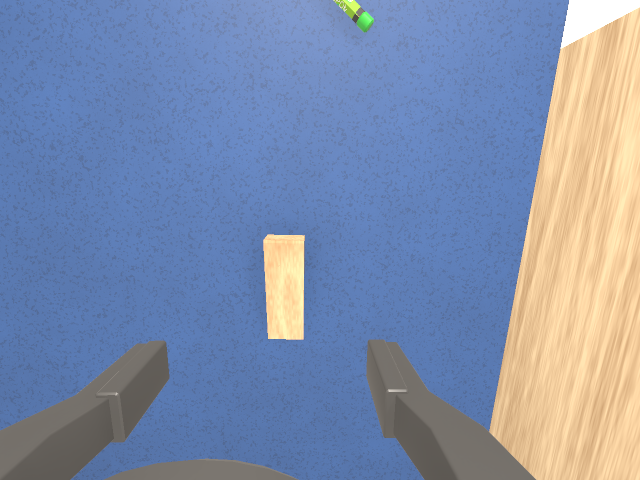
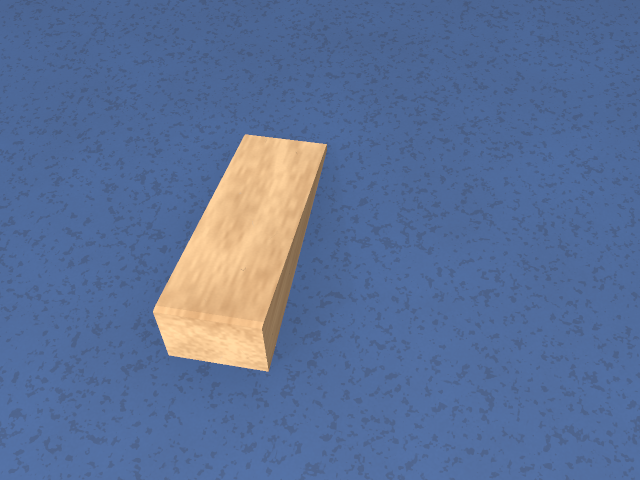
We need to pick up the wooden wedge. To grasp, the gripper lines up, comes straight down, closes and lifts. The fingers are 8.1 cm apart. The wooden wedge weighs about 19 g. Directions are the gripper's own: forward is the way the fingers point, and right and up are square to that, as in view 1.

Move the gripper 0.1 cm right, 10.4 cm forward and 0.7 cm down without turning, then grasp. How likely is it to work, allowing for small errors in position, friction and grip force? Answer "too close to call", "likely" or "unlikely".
too close to call

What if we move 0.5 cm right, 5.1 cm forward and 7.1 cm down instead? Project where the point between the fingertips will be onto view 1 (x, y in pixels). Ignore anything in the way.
(290, 417)

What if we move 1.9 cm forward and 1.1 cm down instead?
(274, 357)
